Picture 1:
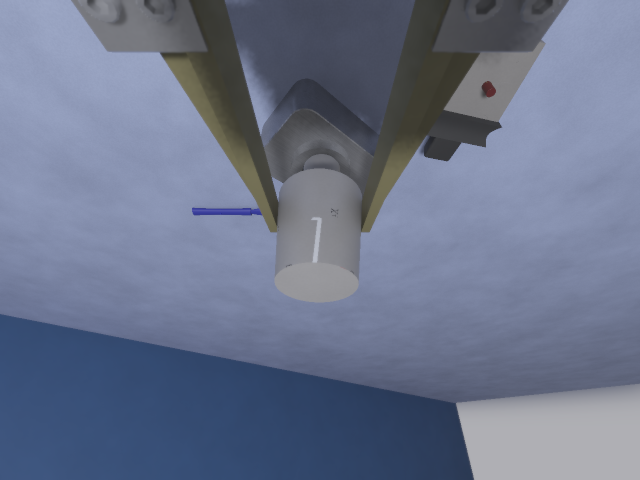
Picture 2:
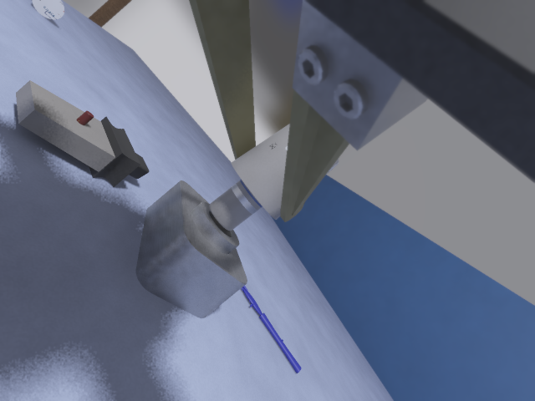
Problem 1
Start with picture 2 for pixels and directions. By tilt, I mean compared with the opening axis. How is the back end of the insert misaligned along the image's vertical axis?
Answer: Tilted down
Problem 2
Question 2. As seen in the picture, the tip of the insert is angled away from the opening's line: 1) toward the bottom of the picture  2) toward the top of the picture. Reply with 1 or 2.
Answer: 2
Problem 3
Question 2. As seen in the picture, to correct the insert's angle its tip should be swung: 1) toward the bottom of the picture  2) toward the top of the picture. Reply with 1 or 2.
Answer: 1
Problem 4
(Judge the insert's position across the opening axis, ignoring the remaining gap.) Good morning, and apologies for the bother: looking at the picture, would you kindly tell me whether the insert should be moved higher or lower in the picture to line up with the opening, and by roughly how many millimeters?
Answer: Lower, by 2.7 mm
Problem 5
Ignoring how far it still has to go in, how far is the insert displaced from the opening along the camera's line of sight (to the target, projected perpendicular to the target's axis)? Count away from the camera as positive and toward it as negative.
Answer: -5.3 mm
